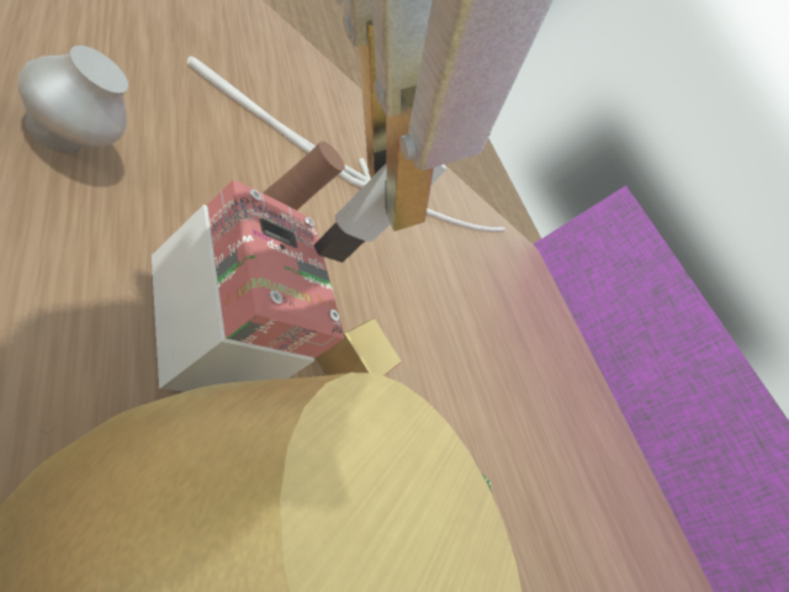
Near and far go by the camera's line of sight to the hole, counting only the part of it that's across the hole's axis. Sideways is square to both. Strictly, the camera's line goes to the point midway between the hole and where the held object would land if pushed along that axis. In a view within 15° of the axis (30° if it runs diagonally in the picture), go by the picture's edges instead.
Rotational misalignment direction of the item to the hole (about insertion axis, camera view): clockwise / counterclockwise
counterclockwise
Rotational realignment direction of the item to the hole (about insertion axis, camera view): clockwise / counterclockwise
clockwise
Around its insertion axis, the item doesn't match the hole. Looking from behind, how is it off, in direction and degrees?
Counter-clockwise by 7°
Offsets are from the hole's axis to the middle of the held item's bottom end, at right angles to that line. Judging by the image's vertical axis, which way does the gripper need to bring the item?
Up
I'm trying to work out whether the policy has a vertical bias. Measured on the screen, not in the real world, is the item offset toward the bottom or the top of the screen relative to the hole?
Bottom
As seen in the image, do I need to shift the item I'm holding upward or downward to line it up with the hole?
upward
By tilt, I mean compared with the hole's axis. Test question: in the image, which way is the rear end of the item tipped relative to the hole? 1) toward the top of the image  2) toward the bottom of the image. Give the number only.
1
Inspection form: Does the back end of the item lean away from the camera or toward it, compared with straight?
The back end leans 5° away from the camera.
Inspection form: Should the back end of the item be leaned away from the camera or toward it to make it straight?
The back end should be leaned 5° toward the camera.
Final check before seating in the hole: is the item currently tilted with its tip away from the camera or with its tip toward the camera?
It is tilted with its tip 5° toward the camera.
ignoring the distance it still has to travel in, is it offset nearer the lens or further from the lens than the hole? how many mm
further from the lens, 6.9 mm
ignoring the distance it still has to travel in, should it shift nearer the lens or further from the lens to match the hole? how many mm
nearer the lens, 6.9 mm
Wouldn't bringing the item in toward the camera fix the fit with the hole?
Yes
